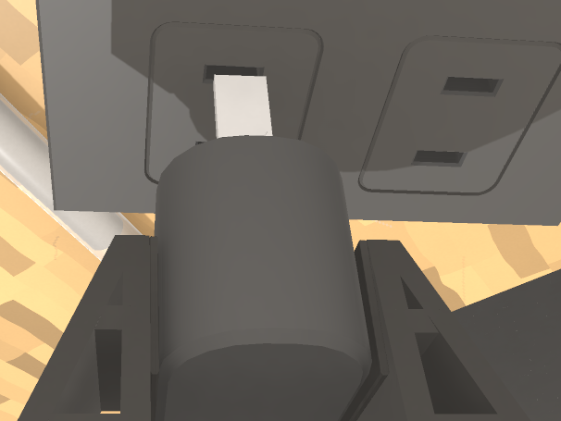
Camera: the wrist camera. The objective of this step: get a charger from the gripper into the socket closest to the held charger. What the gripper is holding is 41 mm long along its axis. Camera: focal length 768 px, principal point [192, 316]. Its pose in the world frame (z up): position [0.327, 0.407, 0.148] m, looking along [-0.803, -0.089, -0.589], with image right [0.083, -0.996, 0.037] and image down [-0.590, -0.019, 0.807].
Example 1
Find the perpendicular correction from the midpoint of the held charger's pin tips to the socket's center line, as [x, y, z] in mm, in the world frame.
[-3.2, 0.1, 0.0]
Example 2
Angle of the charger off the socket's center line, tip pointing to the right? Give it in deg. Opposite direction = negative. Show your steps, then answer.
Tip at [233, 116]
30 mm back along its center line: [248, 316]
If it were straight, that would be at [252, 300]
The difference has a component of 5.6 px to the left
At about 9.29 px/mm, that's 5.6 / 9.29 = 0.6 mm
Its rear end leans asin(0.6 / 30) = 1° that way, so its tip points to the right
So: +1
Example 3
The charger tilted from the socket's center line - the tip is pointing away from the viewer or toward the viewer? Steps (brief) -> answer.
If it were straight, the charger would be seen about 40° from end-on
It's seen about 45° from end-on
Its rear end leans 45 - 40 = 5° away from the viewer, so its tip points toward the viewer
So: Toward
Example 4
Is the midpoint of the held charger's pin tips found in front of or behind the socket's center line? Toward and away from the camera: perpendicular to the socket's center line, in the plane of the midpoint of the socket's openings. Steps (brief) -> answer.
Tip at [233, 116], socket at [227, 114]
Gap along the axis ≈ 4.2 mm
Pushed straight in, it lands at [230, 95]
Its miss has a component of 18.4 px toward the viewer
Scale that way ≈ 6.01 px/mm
Offset = 18.4 / 6.01 = 3.1 mm
So: In front
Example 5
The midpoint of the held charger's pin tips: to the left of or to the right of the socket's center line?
Right
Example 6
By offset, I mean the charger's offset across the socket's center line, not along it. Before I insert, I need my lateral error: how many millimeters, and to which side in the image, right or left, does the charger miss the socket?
0.7 mm, right
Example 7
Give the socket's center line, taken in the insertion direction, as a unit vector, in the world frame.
[0.00, 0.00, -1.00]
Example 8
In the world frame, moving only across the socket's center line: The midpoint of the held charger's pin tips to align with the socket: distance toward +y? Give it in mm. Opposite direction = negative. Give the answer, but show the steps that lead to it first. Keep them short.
Move to the right ≈ -0.7 mm, along [0.20, -0.98, 0.00]
Move away from the viewer ≈ 3.1 mm, along [-0.98, -0.20, 0.00]
y: -0.7 × -0.98 + 3.1 × -0.2 = 0.1 mm
So: +0.1
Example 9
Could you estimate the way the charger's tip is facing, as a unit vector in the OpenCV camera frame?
[-0.03, -0.86, 0.50]
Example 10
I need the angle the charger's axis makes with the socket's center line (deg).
6 degrees
